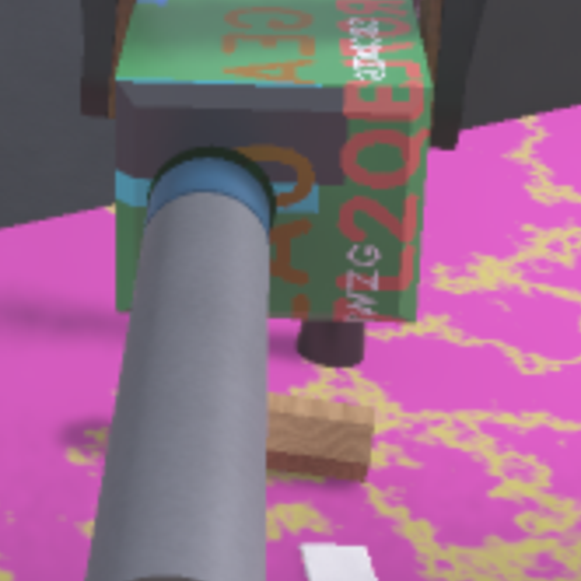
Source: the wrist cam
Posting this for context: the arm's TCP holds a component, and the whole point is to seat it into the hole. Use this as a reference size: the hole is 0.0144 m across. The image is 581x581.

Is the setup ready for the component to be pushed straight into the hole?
Yes. It's lined up and straight, so slide it straight in.
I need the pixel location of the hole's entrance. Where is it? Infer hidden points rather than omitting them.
[211, 205]
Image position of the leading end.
[209, 209]
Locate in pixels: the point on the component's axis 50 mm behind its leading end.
[184, 477]
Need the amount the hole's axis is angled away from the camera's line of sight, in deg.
26°
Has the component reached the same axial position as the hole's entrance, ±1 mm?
Yes
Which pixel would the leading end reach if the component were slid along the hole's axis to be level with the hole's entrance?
[209, 209]
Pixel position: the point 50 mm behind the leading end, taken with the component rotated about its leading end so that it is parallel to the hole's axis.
[184, 477]
